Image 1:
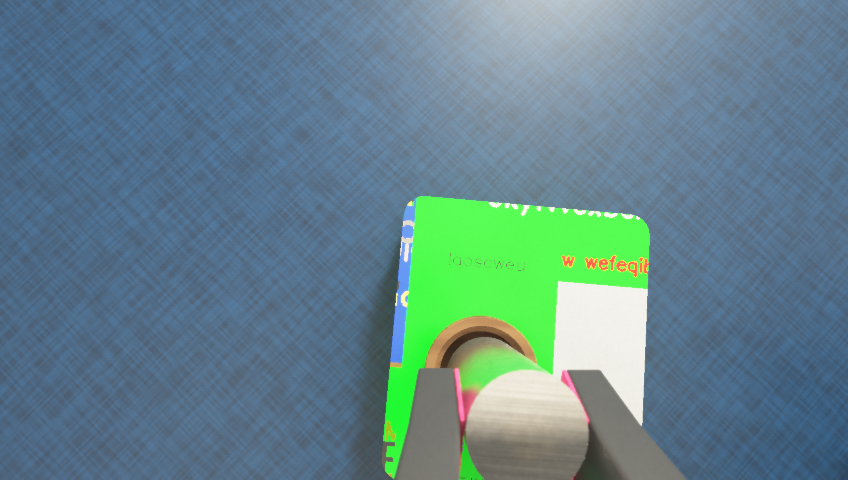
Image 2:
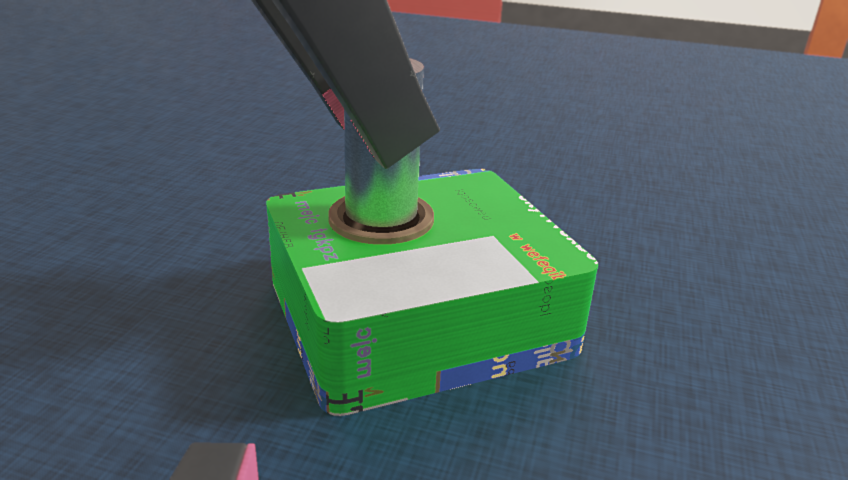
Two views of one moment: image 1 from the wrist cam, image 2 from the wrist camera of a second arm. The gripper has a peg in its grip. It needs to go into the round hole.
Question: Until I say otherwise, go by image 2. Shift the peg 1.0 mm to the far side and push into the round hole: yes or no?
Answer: Yes. It's already straight, so go ahead.
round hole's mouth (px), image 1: [481, 374]
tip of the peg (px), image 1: [485, 376]
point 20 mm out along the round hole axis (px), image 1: [492, 390]
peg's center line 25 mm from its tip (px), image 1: [500, 397]
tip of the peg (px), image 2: [381, 209]
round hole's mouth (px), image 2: [381, 211]
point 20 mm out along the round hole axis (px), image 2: [381, 159]
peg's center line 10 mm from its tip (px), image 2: [381, 184]
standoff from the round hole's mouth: 1.2 mm
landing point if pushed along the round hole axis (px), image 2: [381, 212]
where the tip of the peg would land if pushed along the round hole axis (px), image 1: [484, 375]
